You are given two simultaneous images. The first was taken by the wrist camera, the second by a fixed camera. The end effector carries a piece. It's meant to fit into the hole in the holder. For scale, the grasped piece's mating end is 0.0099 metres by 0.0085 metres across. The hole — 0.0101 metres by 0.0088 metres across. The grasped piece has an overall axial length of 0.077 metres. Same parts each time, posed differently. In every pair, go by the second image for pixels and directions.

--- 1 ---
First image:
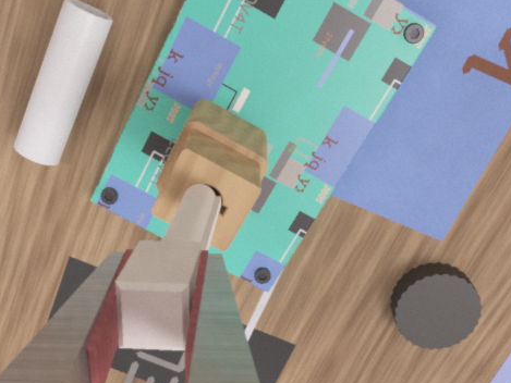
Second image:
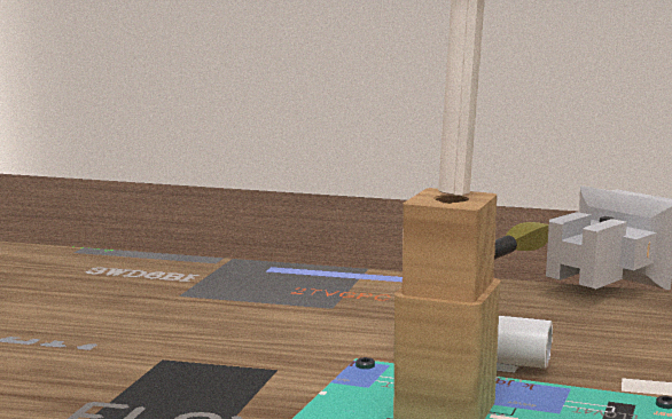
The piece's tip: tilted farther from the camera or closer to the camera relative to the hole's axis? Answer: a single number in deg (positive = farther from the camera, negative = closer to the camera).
-2
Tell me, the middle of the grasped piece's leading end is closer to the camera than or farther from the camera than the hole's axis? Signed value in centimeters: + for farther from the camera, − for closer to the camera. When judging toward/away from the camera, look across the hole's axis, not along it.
+0.1
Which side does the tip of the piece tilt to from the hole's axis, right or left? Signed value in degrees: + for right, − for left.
-3
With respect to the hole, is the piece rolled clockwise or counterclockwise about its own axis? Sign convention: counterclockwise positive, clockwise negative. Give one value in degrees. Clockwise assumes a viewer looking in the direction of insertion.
+28
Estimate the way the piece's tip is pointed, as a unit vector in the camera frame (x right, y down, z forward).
[-0.07, 0.95, 0.31]

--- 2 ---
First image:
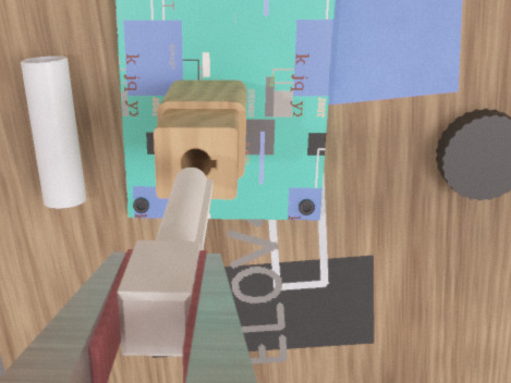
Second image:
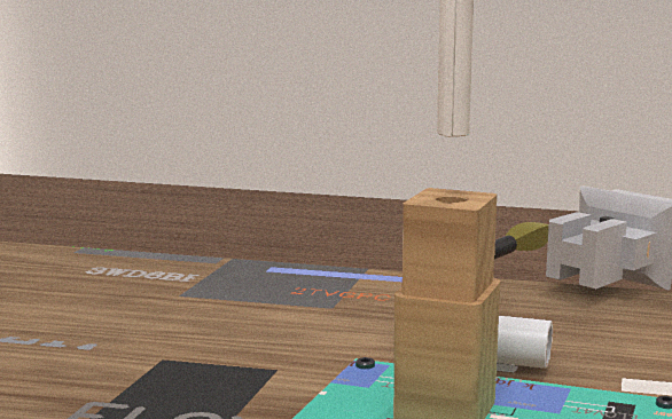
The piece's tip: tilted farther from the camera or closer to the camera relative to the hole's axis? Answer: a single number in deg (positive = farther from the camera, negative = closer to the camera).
0
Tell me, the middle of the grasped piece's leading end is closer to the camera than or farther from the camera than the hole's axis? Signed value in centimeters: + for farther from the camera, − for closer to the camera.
0.0
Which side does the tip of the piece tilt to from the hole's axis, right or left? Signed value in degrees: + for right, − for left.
0
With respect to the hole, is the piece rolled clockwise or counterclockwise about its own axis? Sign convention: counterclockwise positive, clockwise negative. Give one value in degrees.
0
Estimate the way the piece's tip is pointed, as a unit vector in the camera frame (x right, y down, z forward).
[-0.03, 0.94, 0.34]

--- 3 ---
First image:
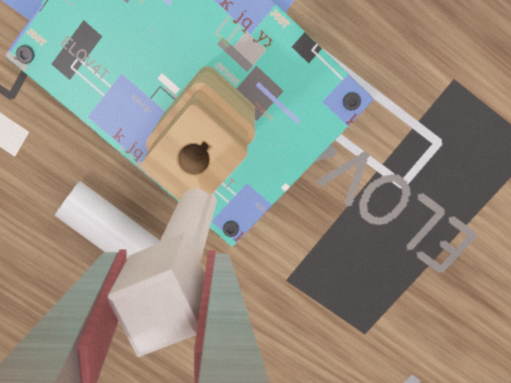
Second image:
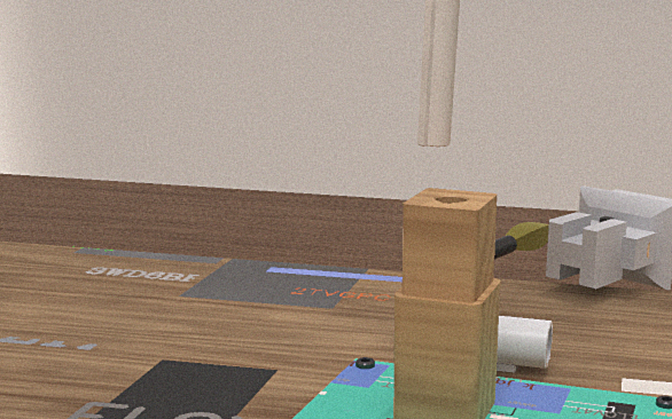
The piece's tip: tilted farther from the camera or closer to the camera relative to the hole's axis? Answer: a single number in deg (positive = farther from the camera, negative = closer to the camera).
+3
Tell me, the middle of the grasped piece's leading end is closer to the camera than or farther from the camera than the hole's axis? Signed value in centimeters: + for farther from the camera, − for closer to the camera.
+0.7
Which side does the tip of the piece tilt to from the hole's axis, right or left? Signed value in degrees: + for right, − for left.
-2
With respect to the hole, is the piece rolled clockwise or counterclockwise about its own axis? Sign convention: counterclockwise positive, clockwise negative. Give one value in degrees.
-25
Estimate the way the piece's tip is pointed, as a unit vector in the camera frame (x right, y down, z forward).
[-0.07, 0.91, 0.40]

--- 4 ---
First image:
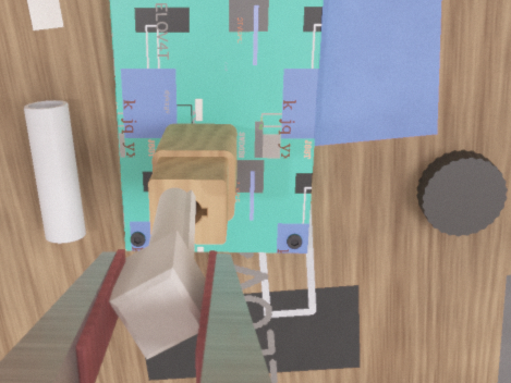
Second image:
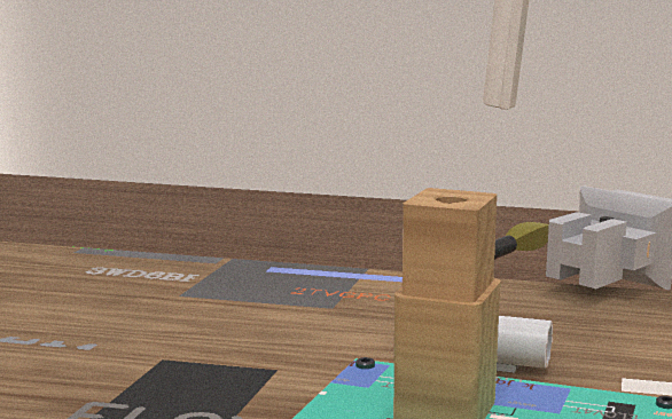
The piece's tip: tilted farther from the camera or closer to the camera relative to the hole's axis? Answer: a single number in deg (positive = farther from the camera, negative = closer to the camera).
+5
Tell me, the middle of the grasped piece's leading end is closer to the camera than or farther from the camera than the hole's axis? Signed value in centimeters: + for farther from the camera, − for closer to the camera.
-0.2
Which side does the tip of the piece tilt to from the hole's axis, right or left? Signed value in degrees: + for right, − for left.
-4
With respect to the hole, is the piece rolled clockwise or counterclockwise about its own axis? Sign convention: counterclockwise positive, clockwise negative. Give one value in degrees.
+29
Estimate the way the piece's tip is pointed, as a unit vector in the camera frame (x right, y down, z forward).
[-0.11, 0.90, 0.42]
